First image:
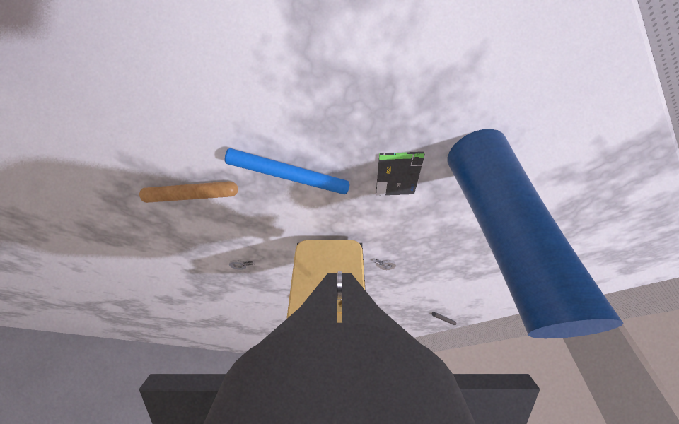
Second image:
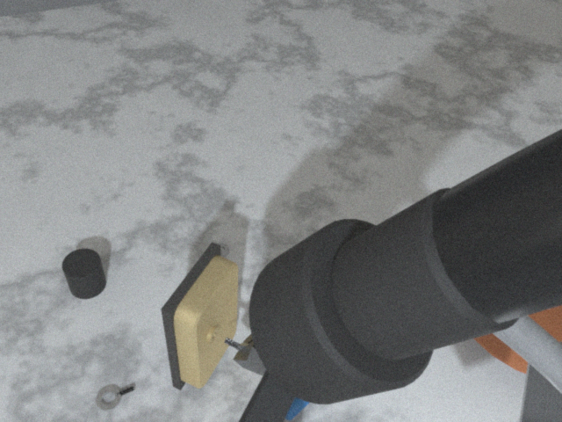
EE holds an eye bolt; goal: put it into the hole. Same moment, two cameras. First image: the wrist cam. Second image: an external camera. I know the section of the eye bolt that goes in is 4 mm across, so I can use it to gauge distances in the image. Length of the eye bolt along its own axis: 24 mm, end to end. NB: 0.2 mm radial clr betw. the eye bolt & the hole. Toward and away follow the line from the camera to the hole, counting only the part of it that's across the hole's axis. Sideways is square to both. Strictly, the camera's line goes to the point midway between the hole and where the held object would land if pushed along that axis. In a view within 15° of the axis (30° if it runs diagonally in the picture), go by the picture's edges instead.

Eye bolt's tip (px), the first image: (339, 297)
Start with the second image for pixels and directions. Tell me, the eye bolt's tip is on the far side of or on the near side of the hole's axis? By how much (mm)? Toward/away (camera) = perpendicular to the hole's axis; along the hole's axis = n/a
2 mm to the far side
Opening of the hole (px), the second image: (214, 335)
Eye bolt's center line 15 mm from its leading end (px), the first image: (339, 286)
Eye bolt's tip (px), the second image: (225, 339)
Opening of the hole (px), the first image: (341, 303)
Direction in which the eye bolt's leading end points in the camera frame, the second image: [-0.89, -0.41, 0.18]
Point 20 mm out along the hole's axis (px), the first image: (342, 291)
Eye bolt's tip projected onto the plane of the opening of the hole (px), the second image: (215, 335)
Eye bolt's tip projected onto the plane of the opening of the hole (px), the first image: (339, 301)
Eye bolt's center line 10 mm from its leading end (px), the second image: (240, 347)
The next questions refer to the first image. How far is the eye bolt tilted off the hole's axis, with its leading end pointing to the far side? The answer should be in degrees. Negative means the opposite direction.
-5
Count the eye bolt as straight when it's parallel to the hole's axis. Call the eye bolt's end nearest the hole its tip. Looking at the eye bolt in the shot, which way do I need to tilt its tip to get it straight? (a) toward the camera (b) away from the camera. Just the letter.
b
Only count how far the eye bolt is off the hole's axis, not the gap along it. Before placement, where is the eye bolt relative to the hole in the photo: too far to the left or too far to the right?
It's too far to the left.
